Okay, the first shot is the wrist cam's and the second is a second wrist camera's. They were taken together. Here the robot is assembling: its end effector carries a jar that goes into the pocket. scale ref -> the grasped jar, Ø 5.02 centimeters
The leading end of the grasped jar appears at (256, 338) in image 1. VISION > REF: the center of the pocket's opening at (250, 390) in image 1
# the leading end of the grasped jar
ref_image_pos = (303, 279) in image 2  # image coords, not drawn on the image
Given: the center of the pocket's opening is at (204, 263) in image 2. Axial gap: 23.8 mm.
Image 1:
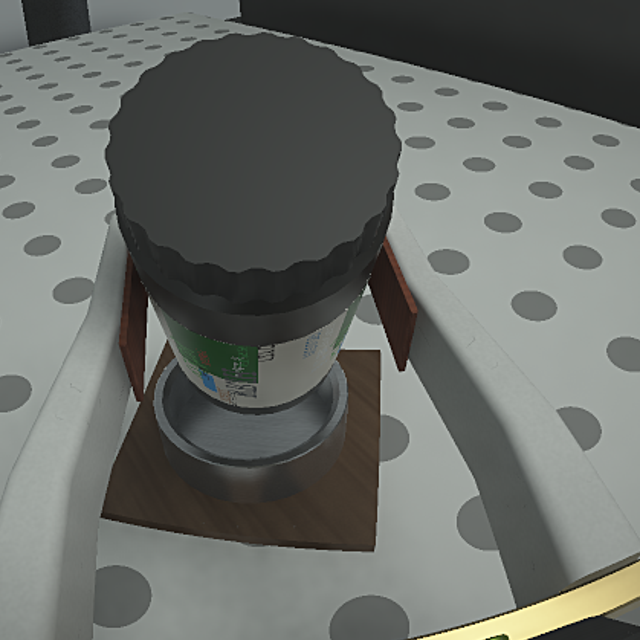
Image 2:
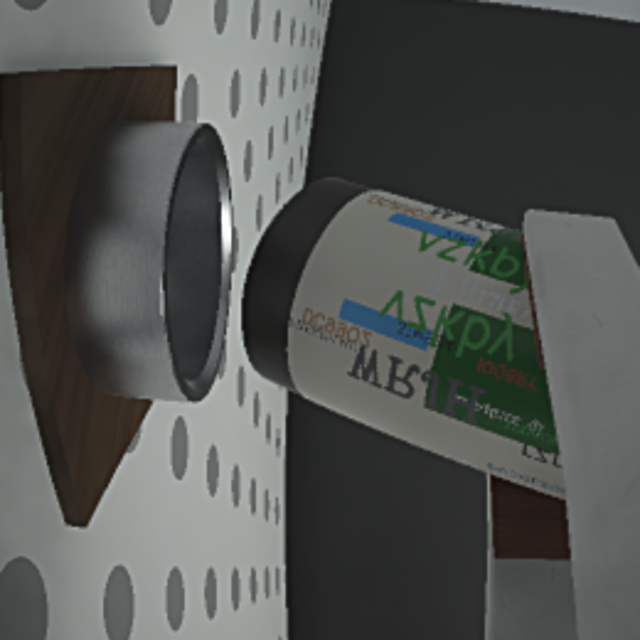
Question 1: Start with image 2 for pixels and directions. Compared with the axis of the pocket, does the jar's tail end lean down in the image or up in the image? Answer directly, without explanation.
down

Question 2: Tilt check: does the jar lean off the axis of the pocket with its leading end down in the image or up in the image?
up

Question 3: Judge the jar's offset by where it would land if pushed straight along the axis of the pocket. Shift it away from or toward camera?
Toward

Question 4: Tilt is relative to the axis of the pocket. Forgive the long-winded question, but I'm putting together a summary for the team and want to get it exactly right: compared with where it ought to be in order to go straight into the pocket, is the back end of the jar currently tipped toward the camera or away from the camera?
Toward
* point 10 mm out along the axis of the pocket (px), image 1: (248, 370)
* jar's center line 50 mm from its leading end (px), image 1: (255, 274)
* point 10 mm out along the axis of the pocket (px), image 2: (245, 265)
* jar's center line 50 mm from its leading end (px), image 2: (501, 350)
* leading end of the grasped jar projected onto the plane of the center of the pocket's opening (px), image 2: (206, 274)
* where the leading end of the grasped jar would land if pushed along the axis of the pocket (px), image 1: (260, 389)

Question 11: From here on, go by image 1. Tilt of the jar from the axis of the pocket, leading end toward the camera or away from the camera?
away

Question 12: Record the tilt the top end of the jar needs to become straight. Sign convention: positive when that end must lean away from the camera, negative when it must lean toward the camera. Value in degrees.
29.9°

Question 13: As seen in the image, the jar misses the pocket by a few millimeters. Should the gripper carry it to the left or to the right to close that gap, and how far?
To the left, 3 mm

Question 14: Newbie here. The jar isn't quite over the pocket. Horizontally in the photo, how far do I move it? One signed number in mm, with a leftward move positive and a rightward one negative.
+3 mm
